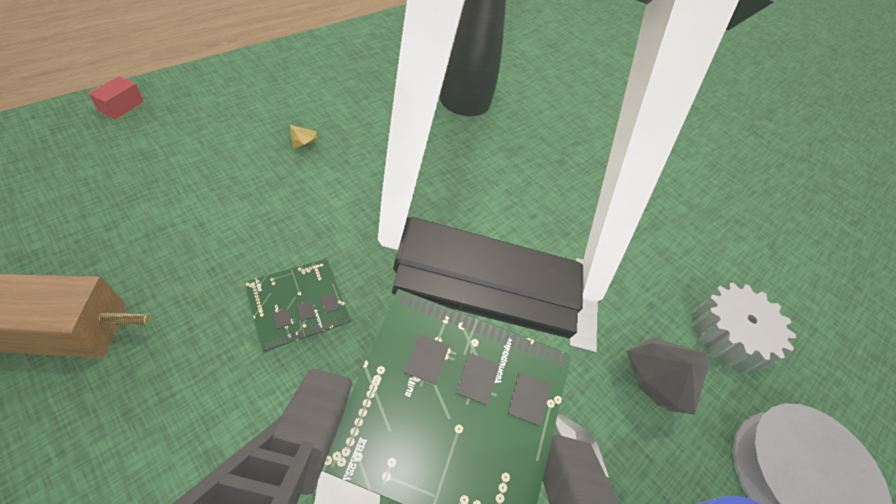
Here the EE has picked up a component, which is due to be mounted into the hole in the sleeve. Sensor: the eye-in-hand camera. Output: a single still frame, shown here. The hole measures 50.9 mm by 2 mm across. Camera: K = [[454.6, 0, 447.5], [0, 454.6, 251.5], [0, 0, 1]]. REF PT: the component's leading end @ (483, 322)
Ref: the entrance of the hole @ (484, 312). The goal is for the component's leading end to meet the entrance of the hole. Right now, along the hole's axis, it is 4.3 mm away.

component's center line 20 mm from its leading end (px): (459, 392)
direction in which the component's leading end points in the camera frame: [0.34, -0.83, 0.45]
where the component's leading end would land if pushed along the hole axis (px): (485, 308)
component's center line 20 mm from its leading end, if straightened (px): (473, 393)
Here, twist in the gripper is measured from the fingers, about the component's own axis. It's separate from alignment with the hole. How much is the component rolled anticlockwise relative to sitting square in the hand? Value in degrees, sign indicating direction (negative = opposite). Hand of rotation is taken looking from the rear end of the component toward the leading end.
5
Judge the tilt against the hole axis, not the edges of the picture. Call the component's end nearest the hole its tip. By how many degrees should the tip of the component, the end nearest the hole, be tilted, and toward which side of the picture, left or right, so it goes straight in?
10° to the left
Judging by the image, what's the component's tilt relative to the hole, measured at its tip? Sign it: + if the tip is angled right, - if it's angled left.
10°
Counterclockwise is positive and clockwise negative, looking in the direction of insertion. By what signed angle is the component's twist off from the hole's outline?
+4°
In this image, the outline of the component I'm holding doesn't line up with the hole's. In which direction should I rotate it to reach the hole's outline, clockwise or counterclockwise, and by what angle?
Clockwise, 4°.
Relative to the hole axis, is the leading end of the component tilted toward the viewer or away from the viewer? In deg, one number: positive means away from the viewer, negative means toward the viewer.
-5
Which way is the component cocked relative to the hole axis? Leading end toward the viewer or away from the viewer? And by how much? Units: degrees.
5° toward
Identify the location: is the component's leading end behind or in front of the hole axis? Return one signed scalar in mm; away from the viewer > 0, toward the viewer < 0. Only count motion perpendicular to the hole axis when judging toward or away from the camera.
-3.0
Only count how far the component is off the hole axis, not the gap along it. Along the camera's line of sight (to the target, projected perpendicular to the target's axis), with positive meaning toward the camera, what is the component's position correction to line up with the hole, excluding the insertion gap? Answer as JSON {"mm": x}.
{"mm": -3.0}
